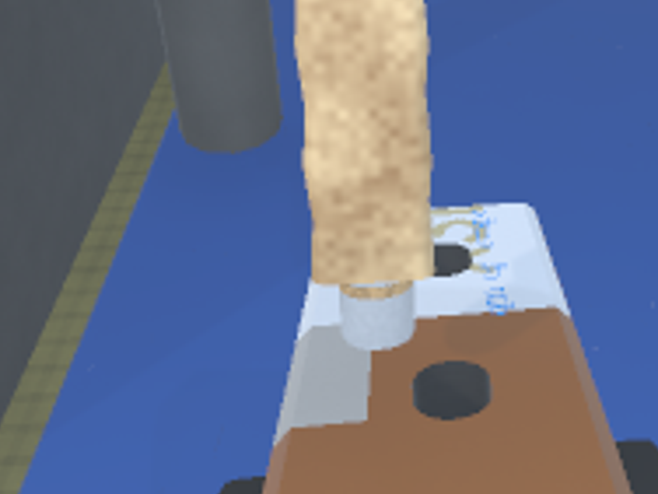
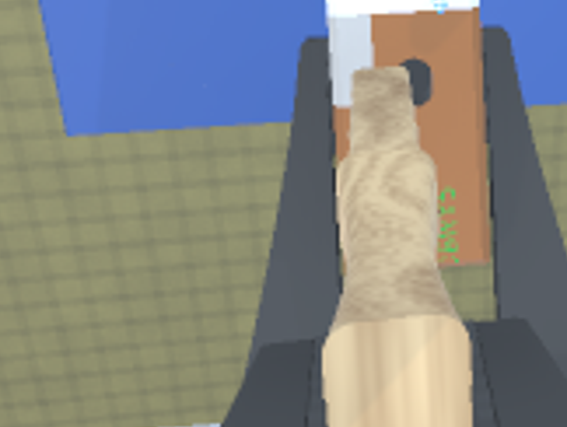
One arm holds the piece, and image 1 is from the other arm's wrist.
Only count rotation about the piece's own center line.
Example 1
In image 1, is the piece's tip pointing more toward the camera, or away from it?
away
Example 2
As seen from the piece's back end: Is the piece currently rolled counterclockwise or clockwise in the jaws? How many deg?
0°
